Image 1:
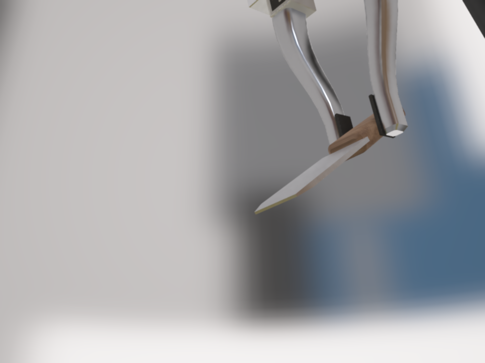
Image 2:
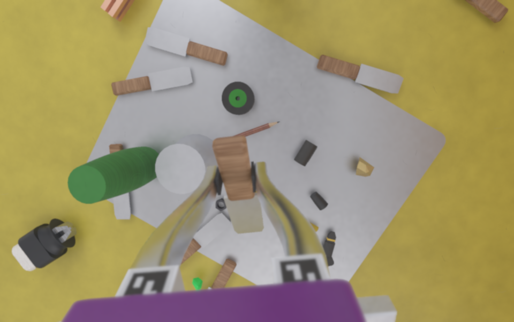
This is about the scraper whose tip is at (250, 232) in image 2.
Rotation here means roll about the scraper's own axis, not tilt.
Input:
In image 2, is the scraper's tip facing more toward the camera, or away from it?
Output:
away

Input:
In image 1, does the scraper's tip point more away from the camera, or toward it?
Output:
toward

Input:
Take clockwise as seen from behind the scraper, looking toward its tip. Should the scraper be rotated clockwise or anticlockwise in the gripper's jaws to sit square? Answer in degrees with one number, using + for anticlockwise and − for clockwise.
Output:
0
